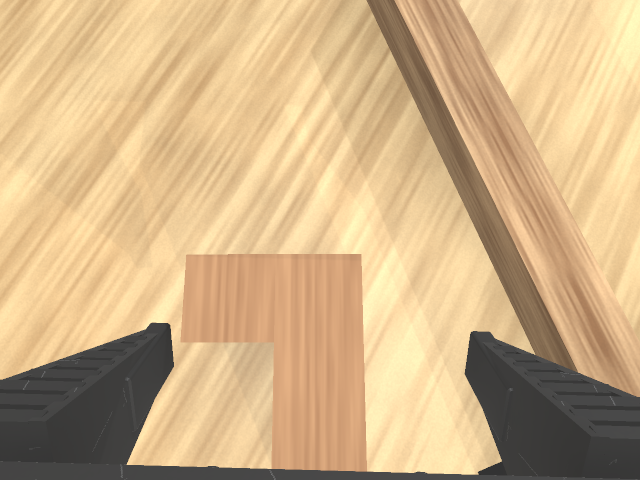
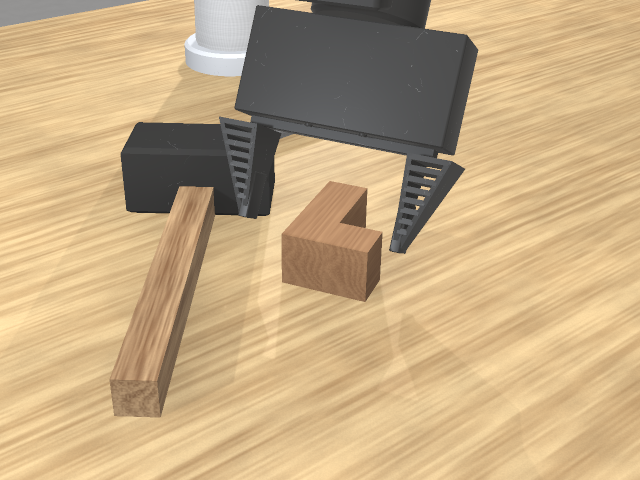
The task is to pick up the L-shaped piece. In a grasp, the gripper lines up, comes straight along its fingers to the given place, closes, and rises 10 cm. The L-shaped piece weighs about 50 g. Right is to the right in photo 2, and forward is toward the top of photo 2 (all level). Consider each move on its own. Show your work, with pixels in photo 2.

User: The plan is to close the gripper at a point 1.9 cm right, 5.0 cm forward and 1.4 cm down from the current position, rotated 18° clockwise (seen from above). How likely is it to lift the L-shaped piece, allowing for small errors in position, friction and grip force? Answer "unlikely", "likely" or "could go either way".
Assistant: Open fingertips: [297, 192] and [404, 238]
Their height above the table: 0.7 cm
Way in: clear.
The fingers overlap it by 0.6 cm from their tips.
They only catch its edge, so the first finger pushes it aside.
Answer: unlikely

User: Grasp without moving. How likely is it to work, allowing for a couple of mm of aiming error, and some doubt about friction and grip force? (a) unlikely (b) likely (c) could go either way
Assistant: Open fingertips: [252, 218] and [392, 251]
Their height above the table: 2.1 cm
Way in: clear.
The fingers overlap it by 1.7 cm from their tips.
Width at the pads: 5.1 cm
Once gripped, the pads press on it head-on.
Weight: about 50 g
Center of mass: [332, 240]
The pads can hold that.
Answer: b

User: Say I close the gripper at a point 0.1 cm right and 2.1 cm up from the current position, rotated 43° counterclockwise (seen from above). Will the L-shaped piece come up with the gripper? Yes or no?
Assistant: Open fingertips: [245, 213] and [393, 191]
Their height above the table: 4.2 cm
Way in: clear.
Between the pads: nothing. They close 0.7 cm short of it.
Answer: No
